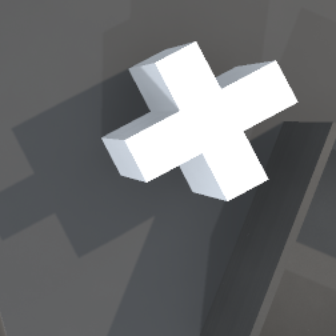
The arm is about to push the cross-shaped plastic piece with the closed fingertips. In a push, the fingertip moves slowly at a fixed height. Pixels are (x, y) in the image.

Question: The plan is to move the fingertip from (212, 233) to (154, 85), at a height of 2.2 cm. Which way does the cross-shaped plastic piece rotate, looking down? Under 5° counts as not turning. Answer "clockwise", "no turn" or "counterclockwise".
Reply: clockwise
